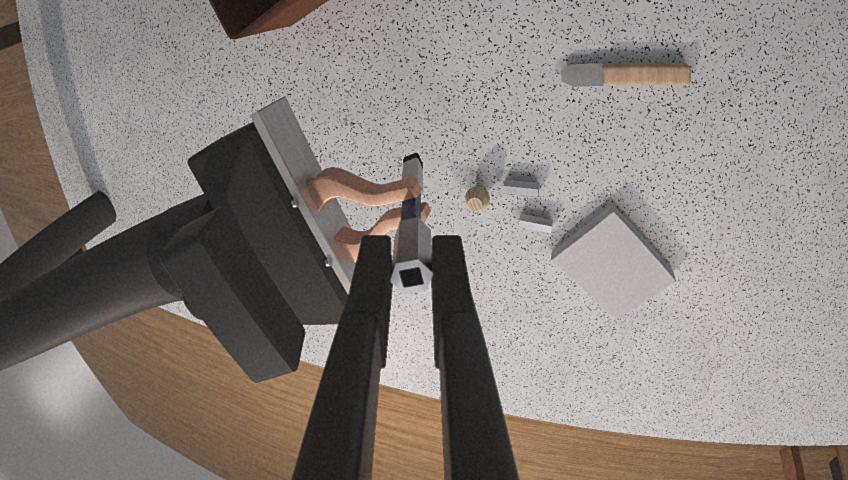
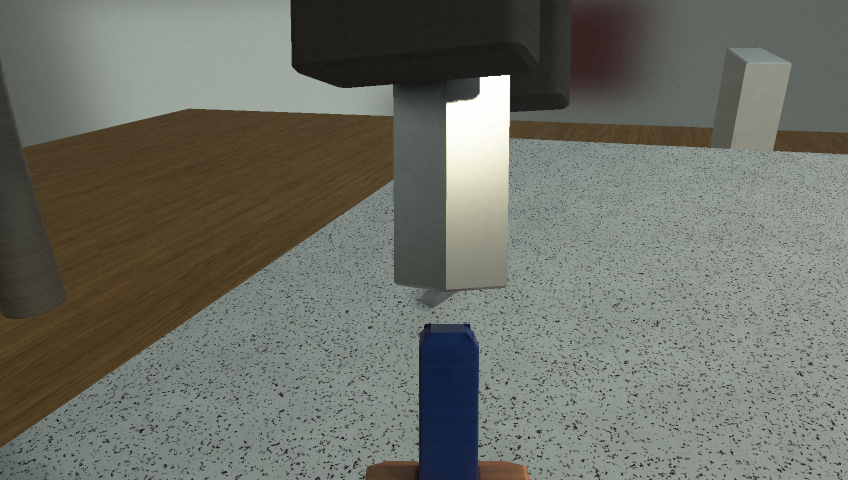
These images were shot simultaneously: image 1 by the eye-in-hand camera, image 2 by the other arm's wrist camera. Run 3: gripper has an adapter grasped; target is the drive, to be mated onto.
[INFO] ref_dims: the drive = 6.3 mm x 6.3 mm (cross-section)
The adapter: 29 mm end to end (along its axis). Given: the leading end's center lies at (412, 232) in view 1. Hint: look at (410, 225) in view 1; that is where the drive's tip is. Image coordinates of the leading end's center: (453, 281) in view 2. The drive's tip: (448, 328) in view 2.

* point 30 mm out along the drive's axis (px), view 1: (409, 268)
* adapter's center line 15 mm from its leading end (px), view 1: (412, 253)
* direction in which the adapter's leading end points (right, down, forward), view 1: [0.00, -0.49, 0.87]
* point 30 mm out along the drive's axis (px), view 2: (449, 49)
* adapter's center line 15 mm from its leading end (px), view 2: (453, 144)
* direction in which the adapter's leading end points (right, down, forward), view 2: [0.00, 1.00, 0.08]
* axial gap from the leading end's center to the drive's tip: 5 mm
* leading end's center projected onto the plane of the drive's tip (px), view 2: (452, 326)
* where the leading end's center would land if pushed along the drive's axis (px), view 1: (412, 226)

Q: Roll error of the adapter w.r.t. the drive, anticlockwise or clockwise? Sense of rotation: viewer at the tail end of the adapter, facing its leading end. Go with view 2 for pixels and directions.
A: clockwise

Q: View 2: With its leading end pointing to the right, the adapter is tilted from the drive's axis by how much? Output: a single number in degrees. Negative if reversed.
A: 0

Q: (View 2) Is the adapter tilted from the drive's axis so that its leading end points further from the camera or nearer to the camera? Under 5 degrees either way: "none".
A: none

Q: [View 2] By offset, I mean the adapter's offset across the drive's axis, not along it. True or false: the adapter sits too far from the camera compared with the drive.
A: True

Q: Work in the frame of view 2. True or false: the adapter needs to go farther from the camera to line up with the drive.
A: False

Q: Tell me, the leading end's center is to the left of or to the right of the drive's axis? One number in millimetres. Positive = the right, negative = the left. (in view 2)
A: 1
